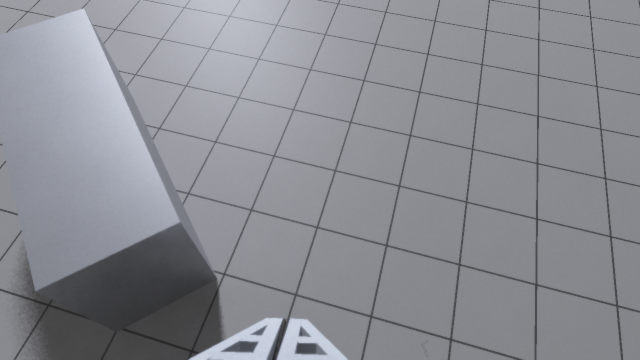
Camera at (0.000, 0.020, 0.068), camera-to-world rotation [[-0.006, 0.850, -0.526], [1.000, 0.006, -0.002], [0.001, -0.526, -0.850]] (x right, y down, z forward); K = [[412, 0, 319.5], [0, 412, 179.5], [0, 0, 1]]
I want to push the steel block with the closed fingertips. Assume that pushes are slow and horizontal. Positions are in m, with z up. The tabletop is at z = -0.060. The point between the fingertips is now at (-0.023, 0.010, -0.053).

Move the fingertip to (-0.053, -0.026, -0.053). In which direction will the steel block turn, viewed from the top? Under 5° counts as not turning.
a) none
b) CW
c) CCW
a

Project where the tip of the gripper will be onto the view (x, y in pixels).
(178, 238)
